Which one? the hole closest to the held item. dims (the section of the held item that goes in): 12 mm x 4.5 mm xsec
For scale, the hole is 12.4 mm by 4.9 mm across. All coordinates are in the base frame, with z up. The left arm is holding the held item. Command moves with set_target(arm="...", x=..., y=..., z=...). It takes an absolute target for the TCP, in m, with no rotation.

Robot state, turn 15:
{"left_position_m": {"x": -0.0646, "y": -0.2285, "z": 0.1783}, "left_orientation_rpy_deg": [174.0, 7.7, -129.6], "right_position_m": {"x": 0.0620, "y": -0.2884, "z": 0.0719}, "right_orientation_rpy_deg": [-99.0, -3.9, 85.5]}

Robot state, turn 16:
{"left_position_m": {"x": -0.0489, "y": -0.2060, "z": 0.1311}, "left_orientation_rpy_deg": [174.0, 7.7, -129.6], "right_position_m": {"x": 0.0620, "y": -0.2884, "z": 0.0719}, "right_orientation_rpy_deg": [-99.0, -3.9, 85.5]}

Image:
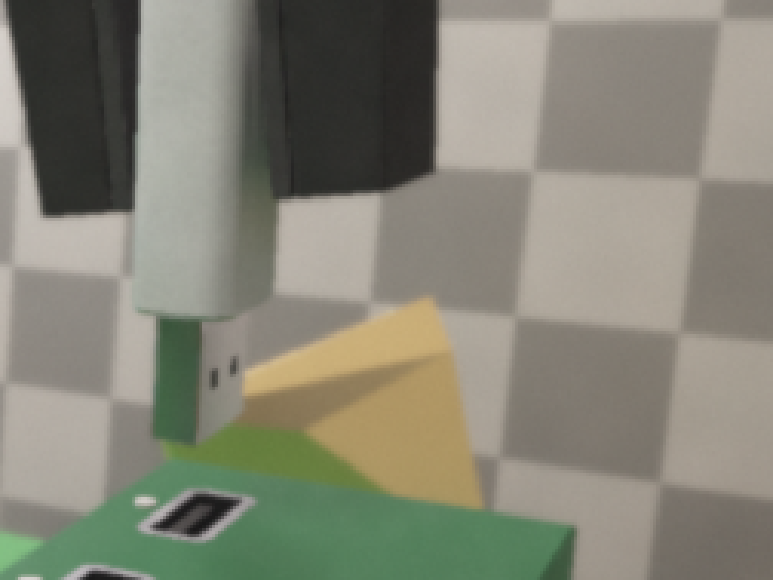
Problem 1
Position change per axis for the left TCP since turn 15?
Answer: {"x": 0.0157, "y": 0.0225, "z": -0.0472}
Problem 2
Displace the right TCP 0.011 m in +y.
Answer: set_target(arm="right", x=0.0620, y=-0.2774, z=0.0719)
